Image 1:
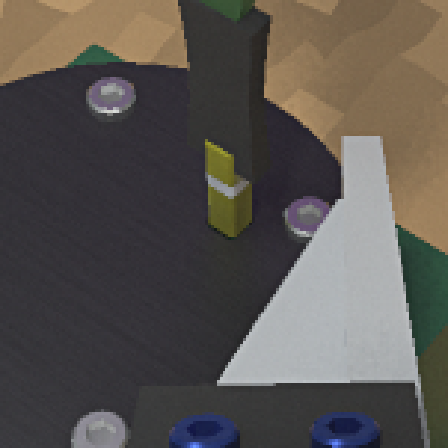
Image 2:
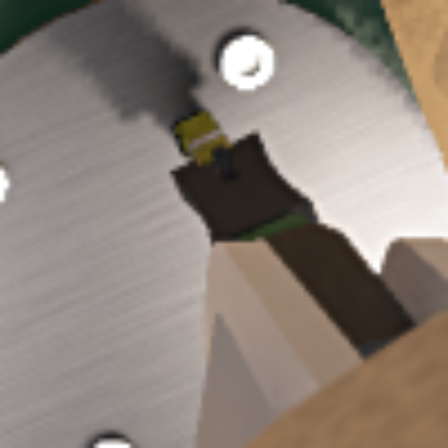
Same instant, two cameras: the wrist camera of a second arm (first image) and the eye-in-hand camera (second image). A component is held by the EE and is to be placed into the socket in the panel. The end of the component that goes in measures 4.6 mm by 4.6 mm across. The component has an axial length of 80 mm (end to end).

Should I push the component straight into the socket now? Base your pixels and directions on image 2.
Yes. It's lined up and straight, so slide it straight in.
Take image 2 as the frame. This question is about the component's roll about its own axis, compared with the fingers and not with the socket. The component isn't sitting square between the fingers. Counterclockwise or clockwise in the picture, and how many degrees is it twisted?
Counterclockwise, 25°
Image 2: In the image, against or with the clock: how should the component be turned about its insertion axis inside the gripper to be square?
with the clock
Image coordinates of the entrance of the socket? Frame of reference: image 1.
(229, 220)
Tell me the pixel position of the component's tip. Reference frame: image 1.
(231, 221)
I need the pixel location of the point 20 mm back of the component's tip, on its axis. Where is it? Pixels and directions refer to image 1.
(227, 122)
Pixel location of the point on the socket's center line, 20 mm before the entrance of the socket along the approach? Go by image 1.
(226, 122)
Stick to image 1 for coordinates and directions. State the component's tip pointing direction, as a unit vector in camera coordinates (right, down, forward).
[-0.02, 0.60, 0.80]
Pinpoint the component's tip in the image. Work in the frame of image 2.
(198, 133)
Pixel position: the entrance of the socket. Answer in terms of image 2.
(196, 134)
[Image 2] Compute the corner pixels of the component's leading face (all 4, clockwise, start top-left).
(173, 125), (209, 108), (223, 142), (188, 158)
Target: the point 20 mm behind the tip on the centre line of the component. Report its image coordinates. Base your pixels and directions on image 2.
(229, 180)
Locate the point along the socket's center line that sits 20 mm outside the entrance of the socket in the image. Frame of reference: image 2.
(227, 180)
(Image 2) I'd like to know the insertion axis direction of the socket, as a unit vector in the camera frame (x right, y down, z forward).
[-0.01, -0.37, 0.93]
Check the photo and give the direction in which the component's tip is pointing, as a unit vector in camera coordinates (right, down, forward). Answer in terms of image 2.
[-0.01, -0.37, 0.93]
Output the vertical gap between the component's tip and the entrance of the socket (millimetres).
0
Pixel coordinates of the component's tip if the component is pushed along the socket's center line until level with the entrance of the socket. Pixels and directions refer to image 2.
(198, 133)
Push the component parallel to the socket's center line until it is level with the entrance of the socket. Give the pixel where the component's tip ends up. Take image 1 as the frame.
(231, 221)
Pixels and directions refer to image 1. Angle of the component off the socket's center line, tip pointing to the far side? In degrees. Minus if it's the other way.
0
